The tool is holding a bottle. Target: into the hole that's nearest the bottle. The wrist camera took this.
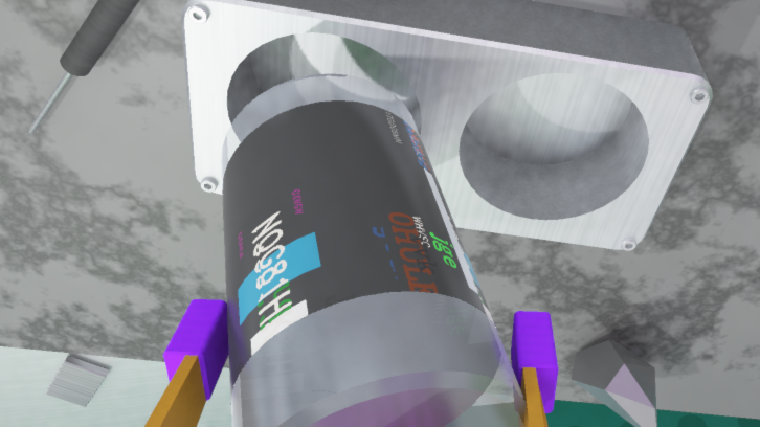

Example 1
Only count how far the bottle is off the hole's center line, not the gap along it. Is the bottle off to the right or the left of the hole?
It's off to the right.
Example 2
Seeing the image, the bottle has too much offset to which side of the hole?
The right
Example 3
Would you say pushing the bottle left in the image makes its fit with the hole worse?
No
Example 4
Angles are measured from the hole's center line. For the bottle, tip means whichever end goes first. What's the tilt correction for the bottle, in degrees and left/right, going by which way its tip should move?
16° right
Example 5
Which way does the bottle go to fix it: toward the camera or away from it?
Toward the camera, 5.8 mm.
